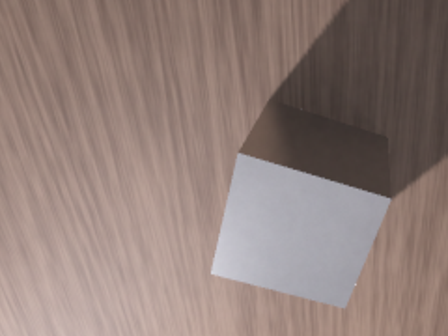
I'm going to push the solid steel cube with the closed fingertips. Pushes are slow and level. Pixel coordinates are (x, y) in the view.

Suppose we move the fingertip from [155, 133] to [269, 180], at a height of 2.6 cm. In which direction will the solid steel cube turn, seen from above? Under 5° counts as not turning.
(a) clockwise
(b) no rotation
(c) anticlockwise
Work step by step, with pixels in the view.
In the view, it goes mostly right.
The center of mass is at [305, 200]. Projected to the push's height, it's at [307, 195].
The push's line passes through the center of mass.
Pushing right, through the center of mass, slides it with almost no turn.
Answer: b
